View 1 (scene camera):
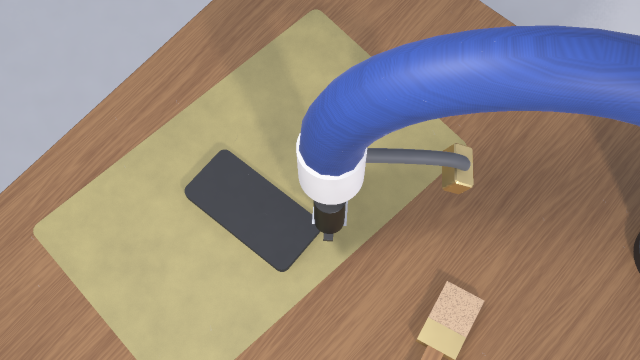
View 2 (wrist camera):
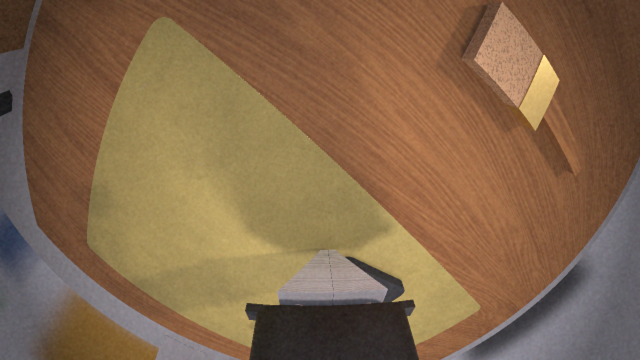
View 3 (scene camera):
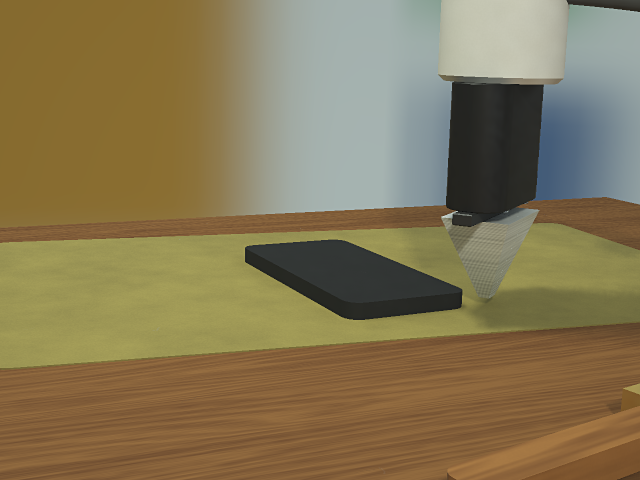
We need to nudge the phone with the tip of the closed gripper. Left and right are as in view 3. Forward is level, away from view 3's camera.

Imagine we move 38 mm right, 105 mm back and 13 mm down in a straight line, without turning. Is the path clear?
No.
